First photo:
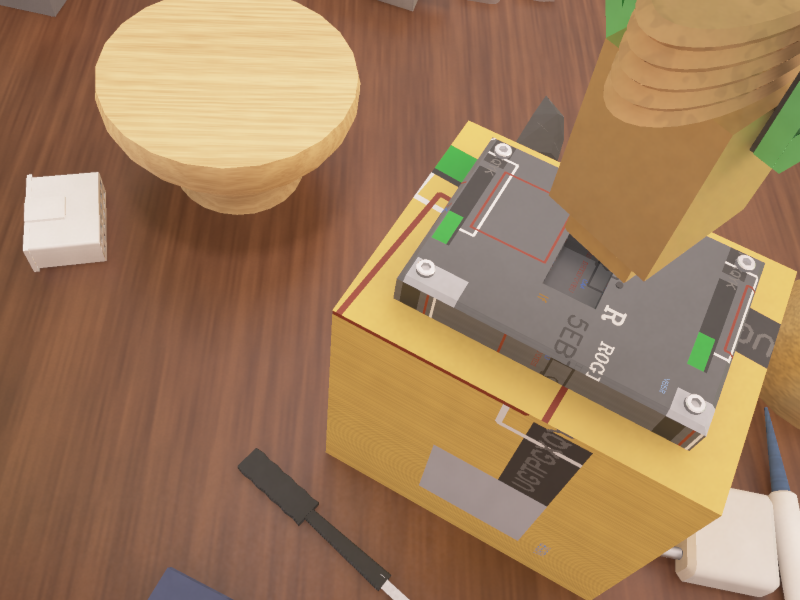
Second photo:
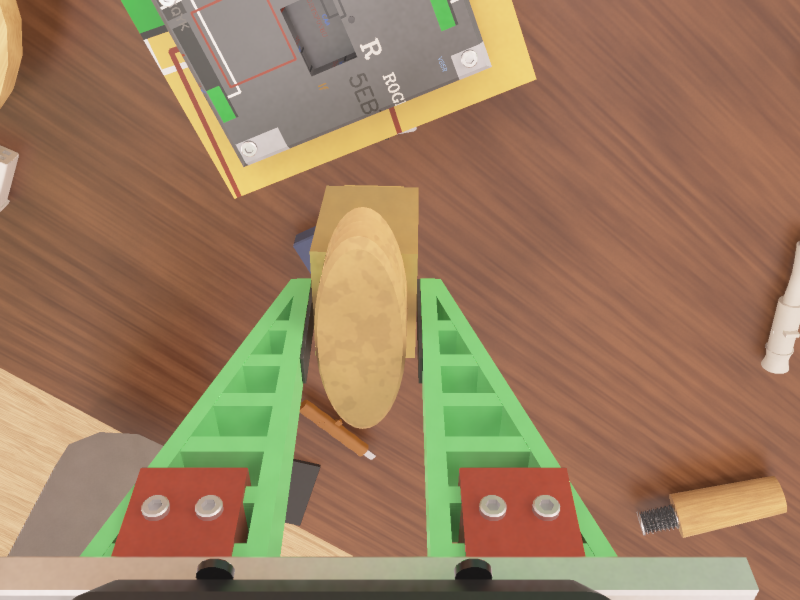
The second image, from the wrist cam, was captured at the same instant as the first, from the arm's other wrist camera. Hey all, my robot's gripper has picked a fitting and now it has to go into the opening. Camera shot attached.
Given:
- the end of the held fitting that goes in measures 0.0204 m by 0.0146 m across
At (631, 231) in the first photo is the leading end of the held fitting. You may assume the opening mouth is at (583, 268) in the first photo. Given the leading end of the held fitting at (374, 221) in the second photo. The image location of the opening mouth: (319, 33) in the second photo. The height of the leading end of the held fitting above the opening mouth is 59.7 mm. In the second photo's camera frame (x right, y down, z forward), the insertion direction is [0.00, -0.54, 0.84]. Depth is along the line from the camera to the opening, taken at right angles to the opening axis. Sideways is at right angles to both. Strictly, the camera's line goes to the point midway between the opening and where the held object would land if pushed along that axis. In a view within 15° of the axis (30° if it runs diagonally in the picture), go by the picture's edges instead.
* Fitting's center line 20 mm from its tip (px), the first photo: (673, 152)
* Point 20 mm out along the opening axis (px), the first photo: (607, 222)
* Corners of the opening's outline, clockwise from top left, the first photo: (571, 229), (622, 253), (595, 309), (542, 283)
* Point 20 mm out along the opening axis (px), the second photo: (312, 50)
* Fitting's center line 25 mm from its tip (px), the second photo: (368, 271)
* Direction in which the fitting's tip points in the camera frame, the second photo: [0.03, -0.55, 0.84]
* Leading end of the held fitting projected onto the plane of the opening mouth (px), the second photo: (379, 138)
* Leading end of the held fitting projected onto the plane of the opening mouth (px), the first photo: (545, 379)

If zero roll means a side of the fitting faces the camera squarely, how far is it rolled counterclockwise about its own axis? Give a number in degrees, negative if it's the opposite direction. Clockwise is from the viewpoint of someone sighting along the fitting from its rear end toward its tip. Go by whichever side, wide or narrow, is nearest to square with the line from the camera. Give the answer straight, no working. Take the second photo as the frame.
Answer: 6.4

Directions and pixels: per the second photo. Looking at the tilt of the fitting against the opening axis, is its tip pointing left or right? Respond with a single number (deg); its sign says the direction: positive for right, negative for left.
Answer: 1.3

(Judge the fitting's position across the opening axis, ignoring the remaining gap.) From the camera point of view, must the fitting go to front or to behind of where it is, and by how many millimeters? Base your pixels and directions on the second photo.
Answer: To front, 28 mm

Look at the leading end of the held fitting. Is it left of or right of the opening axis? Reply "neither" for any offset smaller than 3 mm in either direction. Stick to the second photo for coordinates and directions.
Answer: Right

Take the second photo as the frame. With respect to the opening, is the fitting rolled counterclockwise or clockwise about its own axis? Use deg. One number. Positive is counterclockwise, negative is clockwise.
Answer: -23.0

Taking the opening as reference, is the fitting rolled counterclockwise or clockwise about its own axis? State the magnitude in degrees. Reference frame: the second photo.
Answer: Clockwise, 23.0 degrees

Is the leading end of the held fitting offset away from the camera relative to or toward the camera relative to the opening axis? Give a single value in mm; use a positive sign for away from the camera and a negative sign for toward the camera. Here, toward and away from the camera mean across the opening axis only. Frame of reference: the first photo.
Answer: -36

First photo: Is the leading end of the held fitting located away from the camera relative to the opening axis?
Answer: No
